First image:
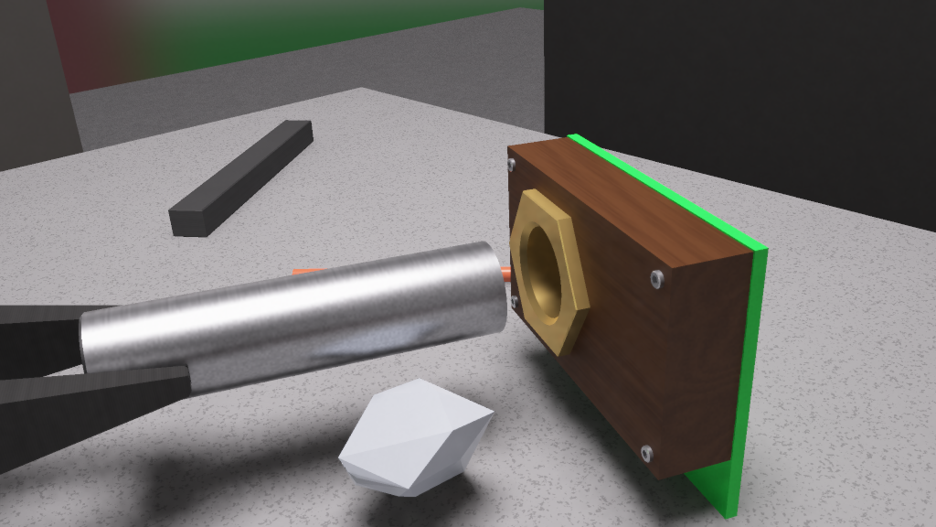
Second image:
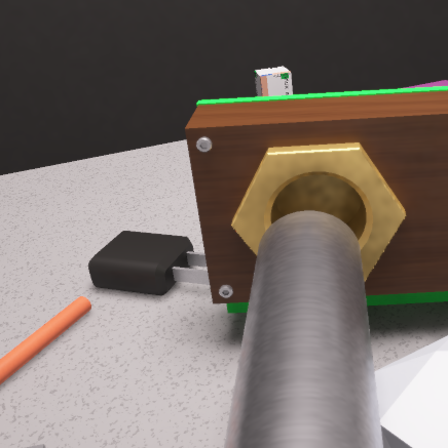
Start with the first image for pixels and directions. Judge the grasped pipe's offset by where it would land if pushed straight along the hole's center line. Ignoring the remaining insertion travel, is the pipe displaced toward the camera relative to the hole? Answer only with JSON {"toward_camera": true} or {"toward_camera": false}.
{"toward_camera": false}
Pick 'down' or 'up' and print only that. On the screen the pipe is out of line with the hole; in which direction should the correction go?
up
